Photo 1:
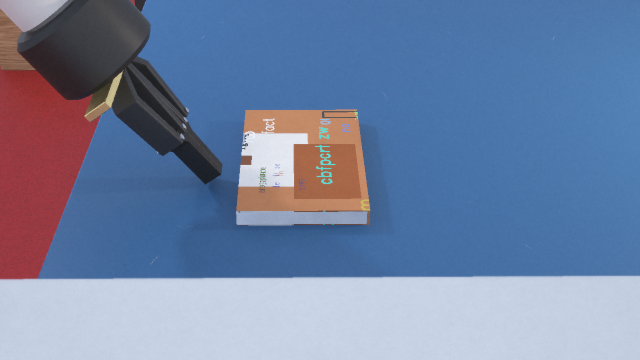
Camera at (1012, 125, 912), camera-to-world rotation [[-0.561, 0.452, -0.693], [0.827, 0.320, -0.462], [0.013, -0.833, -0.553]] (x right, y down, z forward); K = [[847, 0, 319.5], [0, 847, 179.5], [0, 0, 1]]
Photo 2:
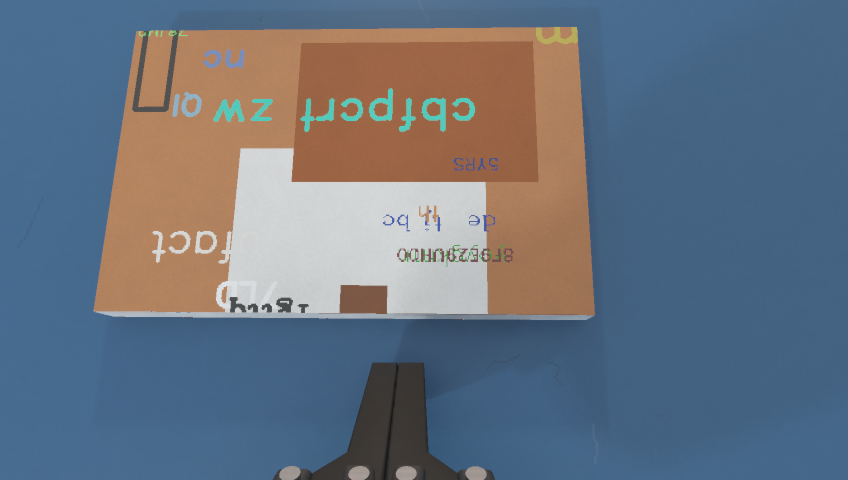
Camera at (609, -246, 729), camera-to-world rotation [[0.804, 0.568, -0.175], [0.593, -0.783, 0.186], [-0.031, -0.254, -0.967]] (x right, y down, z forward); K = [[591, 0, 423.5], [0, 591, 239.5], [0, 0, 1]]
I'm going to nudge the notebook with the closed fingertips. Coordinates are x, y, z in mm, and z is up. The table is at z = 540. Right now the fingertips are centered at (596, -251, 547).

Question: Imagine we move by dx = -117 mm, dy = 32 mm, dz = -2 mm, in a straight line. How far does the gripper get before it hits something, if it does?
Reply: About 19 mm
